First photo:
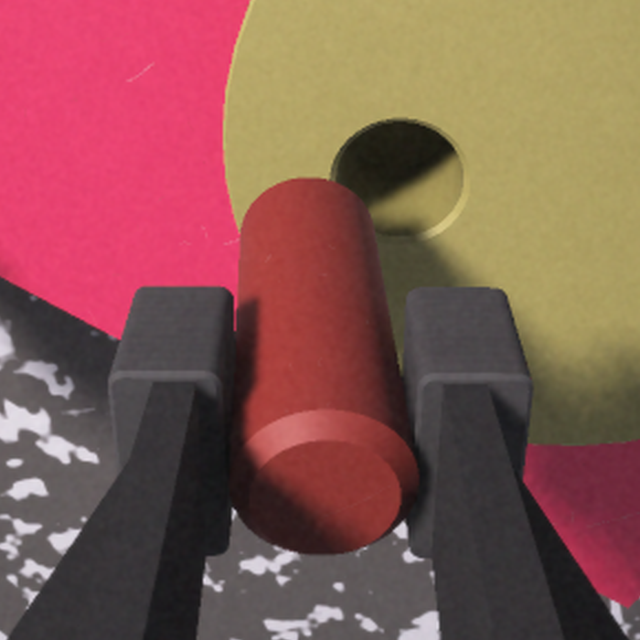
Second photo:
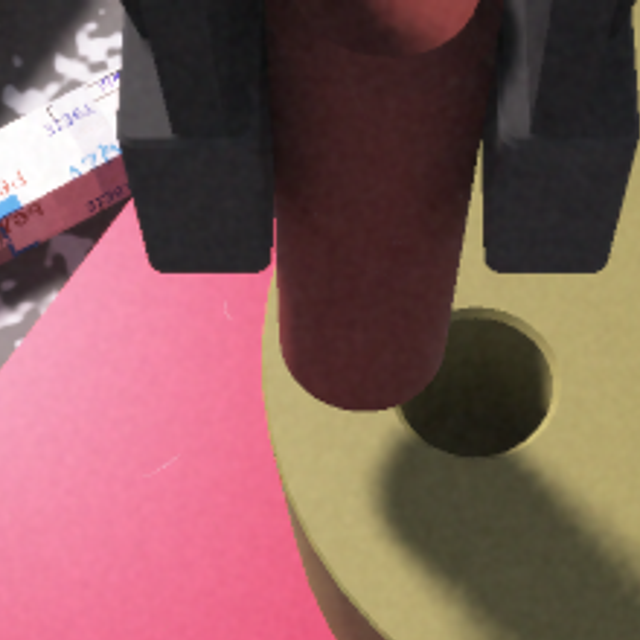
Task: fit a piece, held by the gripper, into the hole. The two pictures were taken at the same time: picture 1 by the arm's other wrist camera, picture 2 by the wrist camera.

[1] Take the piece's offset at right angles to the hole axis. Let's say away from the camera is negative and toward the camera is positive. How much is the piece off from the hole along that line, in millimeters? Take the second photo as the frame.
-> +1.6 mm
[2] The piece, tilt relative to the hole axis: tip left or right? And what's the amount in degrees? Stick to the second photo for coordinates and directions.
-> Left, 5 degrees
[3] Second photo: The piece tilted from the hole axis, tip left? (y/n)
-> Yes
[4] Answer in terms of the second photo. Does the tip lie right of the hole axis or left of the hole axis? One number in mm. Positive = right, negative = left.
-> -13.2
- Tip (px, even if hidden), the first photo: (307,231)
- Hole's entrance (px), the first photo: (399,183)
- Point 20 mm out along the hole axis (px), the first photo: (402,249)
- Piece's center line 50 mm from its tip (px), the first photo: (322,468)
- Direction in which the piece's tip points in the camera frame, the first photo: [-0.02, -0.49, 0.87]
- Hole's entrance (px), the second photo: (475,382)
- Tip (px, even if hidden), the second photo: (362,346)
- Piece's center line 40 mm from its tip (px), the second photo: (377,106)
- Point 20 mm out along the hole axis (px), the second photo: (479,291)
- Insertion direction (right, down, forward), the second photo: [0.04, 0.28, 0.96]
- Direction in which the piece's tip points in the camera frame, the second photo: [-0.04, 0.29, 0.96]
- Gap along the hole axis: 12.2 mm
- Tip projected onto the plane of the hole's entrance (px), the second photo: (367,398)
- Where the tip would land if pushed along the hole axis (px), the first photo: (311,192)
